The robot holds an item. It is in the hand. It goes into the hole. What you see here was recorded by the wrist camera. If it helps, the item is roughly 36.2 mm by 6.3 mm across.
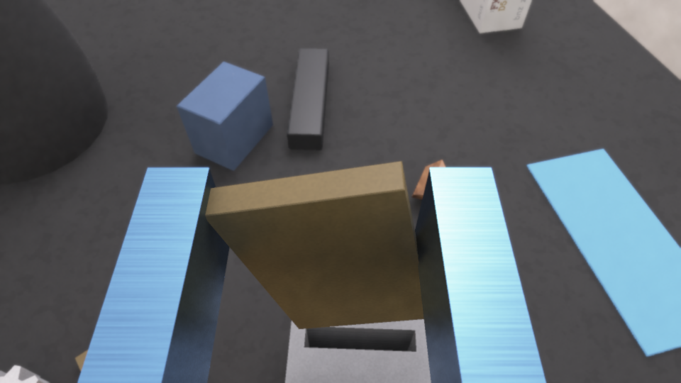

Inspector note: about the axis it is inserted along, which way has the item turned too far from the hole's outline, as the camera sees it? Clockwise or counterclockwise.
counterclockwise
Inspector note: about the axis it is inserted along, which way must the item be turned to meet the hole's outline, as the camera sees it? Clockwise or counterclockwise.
clockwise
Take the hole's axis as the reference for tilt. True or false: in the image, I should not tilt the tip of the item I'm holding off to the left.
False
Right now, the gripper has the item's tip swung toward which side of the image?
Right
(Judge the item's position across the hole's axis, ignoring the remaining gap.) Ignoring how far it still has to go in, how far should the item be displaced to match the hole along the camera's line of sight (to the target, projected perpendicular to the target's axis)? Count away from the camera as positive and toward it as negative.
+3.2 mm
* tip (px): [362, 313]
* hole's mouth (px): [360, 338]
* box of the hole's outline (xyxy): [304, 326, 416, 351]
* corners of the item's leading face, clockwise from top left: [300, 307], [427, 296], [429, 318], [299, 329]
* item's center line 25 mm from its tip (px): [343, 273]
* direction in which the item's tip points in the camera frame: [0.22, 0.58, 0.79]
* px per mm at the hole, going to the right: 3.0
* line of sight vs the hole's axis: 19°
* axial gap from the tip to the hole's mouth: 31.0 mm
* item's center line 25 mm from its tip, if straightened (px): [366, 273]
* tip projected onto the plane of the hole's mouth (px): [359, 348]
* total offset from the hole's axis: 3.2 mm
